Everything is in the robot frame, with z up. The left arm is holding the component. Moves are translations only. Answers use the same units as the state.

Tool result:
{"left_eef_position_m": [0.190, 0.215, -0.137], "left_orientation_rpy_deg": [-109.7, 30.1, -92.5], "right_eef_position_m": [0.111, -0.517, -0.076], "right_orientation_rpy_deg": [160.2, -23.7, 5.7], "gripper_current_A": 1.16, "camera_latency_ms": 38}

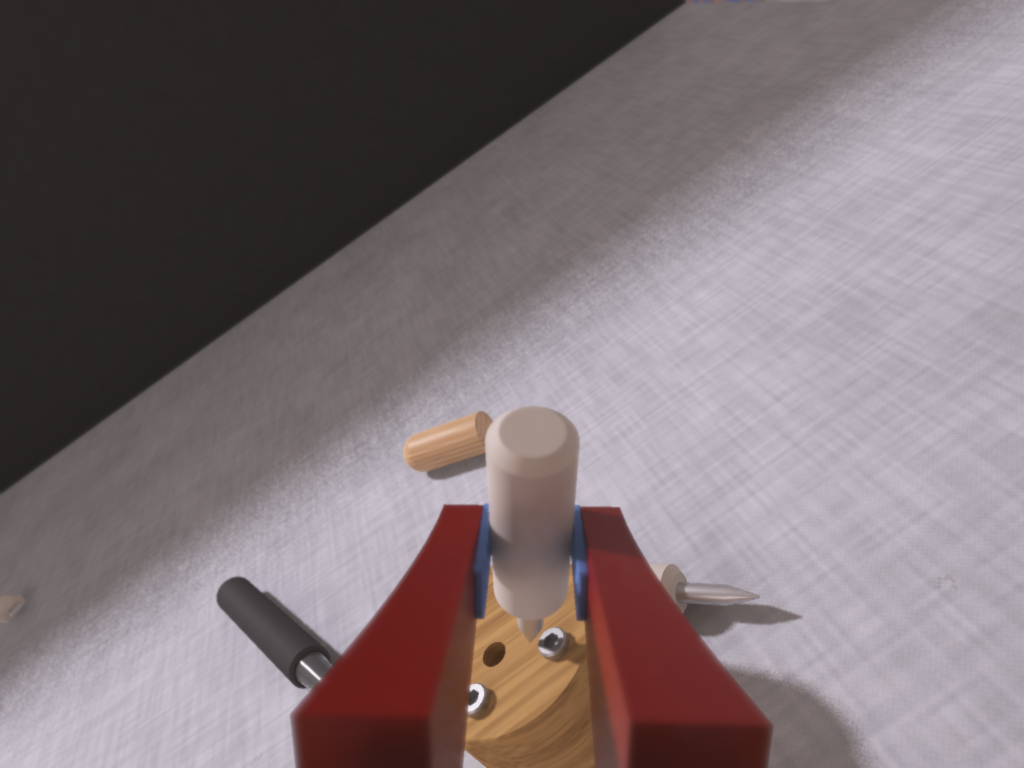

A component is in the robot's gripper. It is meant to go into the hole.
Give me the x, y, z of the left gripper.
[0.190, 0.215, -0.137]
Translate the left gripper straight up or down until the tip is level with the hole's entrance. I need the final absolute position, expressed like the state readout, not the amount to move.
[0.190, 0.215, -0.139]
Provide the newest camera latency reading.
38 ms
